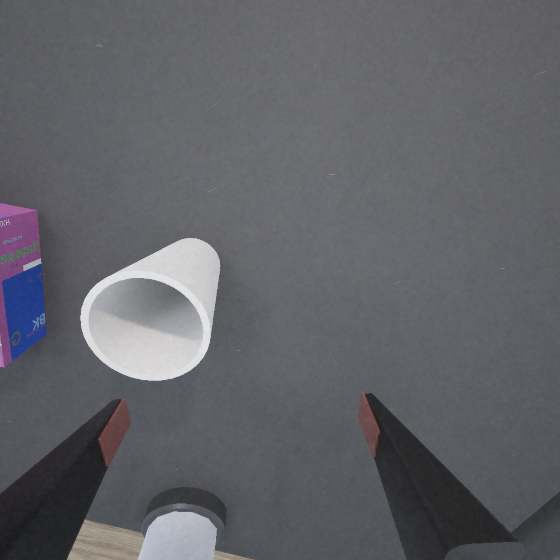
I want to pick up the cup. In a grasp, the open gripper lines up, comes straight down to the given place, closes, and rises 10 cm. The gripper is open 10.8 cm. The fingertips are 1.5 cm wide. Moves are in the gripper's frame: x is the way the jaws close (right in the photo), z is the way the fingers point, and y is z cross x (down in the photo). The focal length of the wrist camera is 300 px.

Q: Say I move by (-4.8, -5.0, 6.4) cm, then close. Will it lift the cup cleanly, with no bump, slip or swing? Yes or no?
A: Yes

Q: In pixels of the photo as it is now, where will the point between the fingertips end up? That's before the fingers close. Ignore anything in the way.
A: (170, 264)

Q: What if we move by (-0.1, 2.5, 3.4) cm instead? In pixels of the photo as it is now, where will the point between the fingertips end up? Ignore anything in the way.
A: (249, 397)

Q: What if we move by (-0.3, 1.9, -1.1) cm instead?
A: (239, 458)

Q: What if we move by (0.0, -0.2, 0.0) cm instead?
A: (245, 403)

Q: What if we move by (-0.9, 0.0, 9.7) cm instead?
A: (241, 311)
